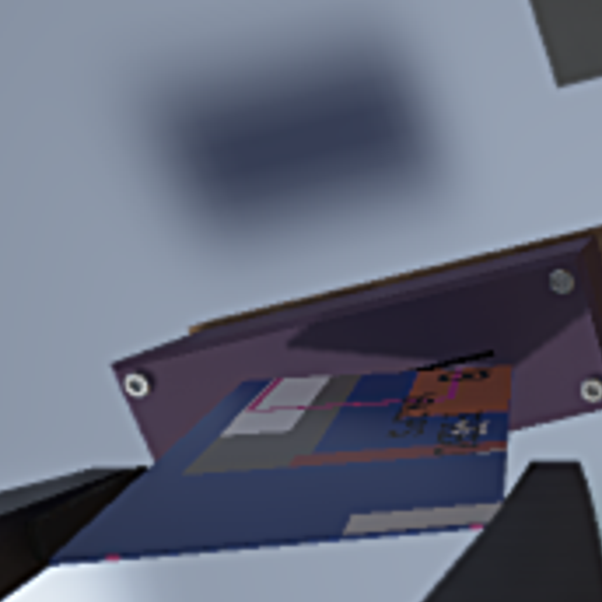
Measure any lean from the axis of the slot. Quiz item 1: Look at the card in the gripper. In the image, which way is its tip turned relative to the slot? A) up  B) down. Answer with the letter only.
A
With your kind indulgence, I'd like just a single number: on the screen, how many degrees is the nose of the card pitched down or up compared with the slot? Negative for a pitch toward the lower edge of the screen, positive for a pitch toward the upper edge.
+2°
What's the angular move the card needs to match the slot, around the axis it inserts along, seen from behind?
12 degrees counterclockwise
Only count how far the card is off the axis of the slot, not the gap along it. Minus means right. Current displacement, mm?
-3.4 mm
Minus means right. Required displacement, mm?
3.4 mm
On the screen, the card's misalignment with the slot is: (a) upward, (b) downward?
(a) upward
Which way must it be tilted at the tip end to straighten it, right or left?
right
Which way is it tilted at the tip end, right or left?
left
